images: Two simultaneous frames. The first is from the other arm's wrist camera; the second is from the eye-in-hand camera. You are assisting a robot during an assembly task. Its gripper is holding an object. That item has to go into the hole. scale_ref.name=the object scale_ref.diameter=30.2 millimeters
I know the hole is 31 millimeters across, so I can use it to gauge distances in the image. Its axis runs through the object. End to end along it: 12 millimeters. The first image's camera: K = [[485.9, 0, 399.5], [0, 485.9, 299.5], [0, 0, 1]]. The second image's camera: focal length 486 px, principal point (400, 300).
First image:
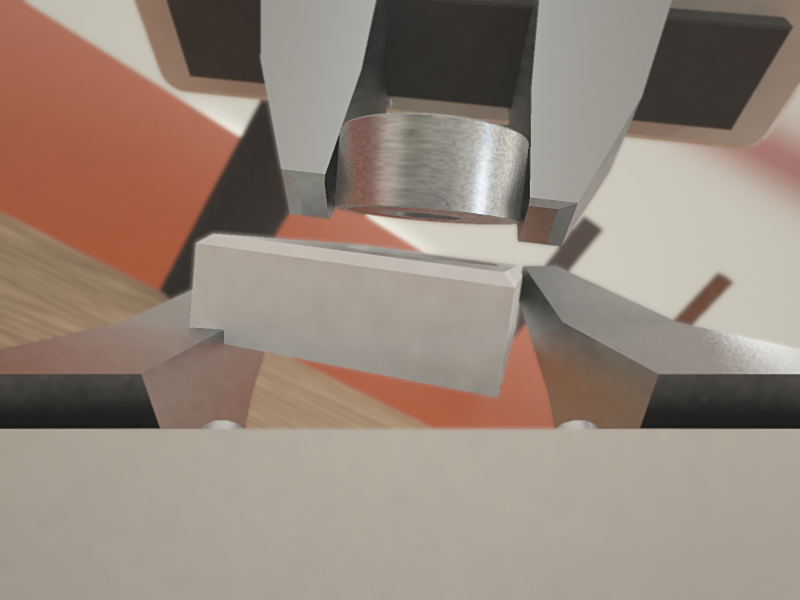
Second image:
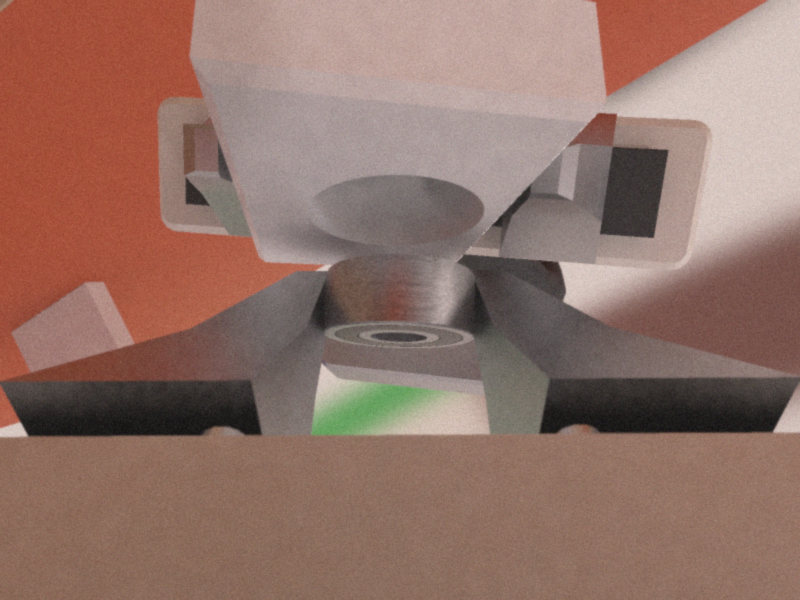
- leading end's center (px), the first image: (426, 216)
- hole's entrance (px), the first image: (421, 255)
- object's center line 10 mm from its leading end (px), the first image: (432, 154)
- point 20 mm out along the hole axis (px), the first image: (434, 152)
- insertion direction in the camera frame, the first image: [-0.12, 0.99, 0.12]
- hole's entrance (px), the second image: (396, 216)
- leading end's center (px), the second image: (400, 278)
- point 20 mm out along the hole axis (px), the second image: (396, 327)
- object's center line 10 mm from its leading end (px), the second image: (399, 325)
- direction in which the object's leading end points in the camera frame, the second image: [0.03, -0.97, 0.24]
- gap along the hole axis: 6.9 mm
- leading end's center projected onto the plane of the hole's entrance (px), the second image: (400, 246)
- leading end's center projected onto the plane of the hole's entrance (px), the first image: (421, 257)
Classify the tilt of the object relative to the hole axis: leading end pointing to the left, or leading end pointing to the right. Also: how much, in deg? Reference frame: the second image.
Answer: right, 2.1 degrees
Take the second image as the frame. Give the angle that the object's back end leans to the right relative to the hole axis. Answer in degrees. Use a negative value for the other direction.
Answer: -2.1
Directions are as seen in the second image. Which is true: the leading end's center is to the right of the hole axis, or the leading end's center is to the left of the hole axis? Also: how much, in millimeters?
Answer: right, 0.9 mm
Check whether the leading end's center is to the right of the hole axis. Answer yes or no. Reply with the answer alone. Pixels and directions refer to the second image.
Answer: yes
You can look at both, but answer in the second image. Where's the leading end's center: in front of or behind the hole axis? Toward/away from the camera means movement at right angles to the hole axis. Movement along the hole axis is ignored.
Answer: behind
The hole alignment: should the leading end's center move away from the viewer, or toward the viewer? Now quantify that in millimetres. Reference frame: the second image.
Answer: toward, 16.0 mm
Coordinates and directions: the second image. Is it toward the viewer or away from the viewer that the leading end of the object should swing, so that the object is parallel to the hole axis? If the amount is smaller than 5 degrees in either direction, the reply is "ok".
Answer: ok
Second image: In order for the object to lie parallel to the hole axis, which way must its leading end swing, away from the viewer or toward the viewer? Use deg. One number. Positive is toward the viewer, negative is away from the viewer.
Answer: 0.8
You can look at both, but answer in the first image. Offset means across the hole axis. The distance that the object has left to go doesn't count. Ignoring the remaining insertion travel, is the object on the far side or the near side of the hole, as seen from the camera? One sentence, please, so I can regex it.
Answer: It is on the near side.
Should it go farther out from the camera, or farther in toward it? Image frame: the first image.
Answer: Farther out from the camera, 16.1 mm.
